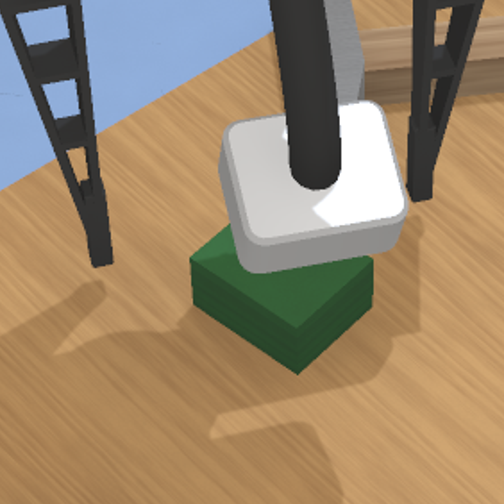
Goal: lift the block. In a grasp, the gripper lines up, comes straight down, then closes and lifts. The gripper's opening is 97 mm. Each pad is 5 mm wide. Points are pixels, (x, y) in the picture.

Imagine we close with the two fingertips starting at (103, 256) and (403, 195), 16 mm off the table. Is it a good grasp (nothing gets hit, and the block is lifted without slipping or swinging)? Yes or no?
No
